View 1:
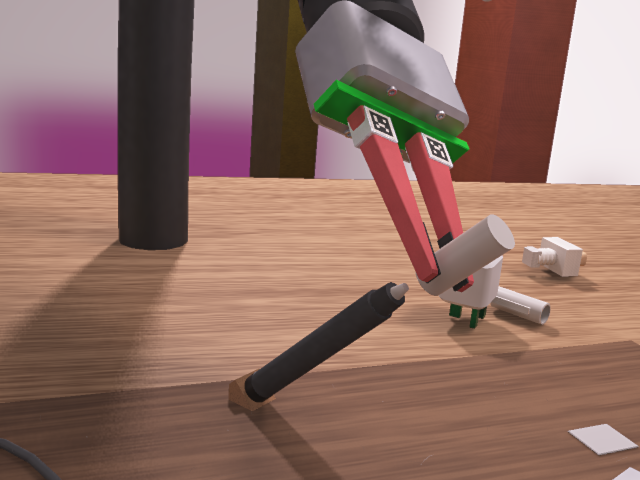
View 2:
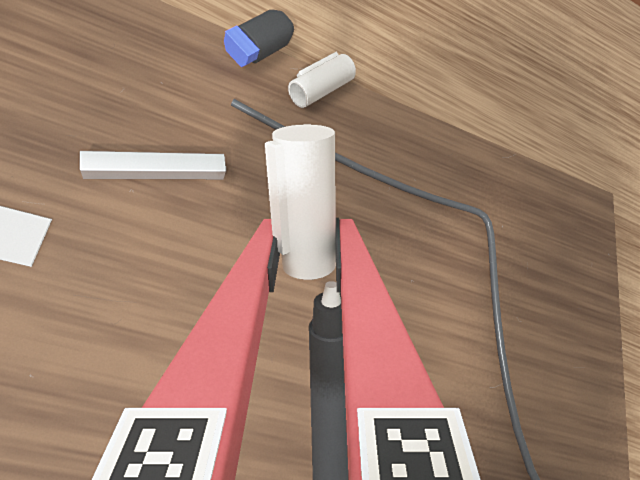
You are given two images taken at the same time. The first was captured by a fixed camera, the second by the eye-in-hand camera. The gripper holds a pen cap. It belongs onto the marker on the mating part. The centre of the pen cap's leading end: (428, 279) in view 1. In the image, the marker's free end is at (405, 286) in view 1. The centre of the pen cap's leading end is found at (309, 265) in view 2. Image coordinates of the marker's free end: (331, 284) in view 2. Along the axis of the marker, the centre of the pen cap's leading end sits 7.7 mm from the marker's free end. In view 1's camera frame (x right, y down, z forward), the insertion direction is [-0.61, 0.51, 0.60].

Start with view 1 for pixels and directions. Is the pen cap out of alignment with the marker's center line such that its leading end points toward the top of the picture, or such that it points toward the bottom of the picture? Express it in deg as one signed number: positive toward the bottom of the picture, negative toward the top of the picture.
-1

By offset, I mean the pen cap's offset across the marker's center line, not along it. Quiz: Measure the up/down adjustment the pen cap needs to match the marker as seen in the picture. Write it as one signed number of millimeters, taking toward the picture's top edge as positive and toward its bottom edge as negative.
+3 mm

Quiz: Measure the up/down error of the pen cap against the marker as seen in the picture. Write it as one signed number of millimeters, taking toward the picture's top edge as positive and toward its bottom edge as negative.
-3 mm

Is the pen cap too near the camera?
No

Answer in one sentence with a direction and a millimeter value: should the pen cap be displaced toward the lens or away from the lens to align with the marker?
It should be displaced 6 mm toward the lens.

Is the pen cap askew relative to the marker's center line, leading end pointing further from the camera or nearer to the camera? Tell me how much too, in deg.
1° nearer

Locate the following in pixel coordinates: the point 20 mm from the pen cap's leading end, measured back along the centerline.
(462, 257)

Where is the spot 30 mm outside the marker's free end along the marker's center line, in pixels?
(455, 252)

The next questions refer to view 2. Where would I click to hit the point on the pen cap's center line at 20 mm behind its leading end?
(306, 206)

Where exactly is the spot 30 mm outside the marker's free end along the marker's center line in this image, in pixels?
(331, 197)

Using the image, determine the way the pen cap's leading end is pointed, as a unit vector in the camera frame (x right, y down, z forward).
[0.02, 0.88, 0.48]

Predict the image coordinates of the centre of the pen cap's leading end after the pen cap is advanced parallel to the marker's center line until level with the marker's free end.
(309, 286)

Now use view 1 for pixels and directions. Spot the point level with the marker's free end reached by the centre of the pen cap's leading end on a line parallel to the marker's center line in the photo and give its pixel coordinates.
(416, 287)
